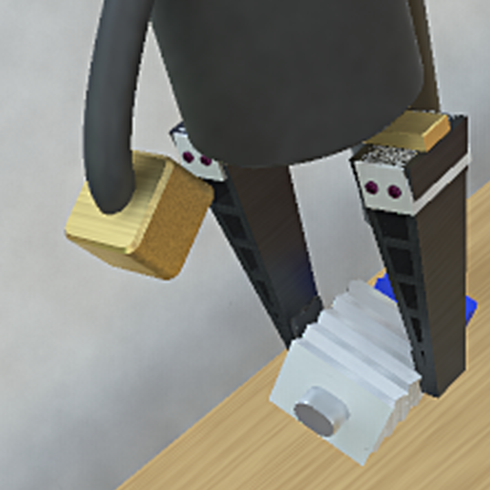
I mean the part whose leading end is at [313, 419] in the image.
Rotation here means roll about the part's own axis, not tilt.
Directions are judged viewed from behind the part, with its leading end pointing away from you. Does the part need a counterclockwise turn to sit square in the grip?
no
